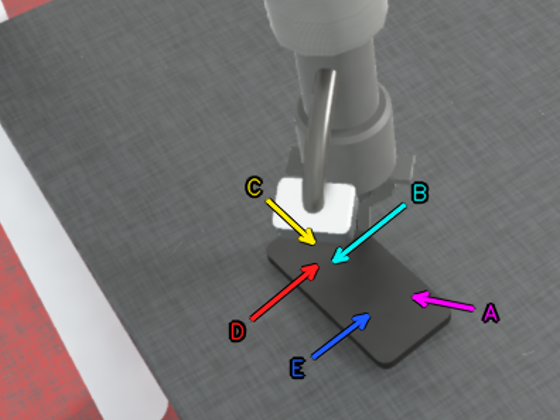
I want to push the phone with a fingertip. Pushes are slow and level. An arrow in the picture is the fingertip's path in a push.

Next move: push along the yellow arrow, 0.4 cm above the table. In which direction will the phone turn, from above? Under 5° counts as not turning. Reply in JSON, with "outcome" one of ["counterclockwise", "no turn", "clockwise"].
{"outcome": "no turn"}
